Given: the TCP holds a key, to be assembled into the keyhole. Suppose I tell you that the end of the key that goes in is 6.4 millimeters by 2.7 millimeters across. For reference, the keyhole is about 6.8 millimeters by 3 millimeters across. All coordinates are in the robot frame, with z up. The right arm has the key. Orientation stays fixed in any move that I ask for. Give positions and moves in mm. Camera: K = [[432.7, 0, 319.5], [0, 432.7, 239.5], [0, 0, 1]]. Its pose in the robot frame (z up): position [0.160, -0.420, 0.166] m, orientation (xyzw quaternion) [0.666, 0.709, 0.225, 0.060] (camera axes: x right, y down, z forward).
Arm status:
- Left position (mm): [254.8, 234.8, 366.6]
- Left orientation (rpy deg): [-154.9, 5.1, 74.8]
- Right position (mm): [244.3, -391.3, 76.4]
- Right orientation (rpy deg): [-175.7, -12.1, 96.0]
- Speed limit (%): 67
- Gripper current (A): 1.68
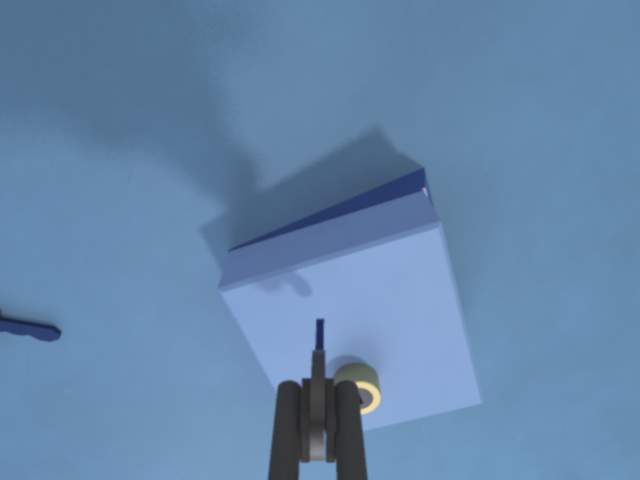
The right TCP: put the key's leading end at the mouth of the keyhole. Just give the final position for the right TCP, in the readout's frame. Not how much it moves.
[280.6, -372.6, 76.4]

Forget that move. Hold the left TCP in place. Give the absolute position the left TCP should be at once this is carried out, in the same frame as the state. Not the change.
[254.8, 234.8, 366.6]
